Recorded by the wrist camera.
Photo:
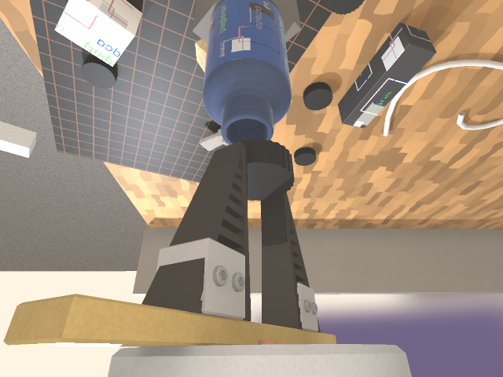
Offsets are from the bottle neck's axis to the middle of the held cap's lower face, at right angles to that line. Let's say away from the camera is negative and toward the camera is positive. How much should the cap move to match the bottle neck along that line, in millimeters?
-4.5 mm

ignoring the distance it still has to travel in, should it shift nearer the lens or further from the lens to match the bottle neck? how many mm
further from the lens, 4.5 mm
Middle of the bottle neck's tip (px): (247, 133)
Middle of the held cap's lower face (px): (256, 162)
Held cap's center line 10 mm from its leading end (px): (256, 181)
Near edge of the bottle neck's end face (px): (246, 115)
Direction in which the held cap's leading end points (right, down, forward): [-0.02, -0.87, 0.50]
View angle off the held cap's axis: 55°
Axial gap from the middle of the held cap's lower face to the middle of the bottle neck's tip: 20.0 mm
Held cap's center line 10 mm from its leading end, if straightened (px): (256, 181)
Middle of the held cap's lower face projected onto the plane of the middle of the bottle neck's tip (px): (255, 127)
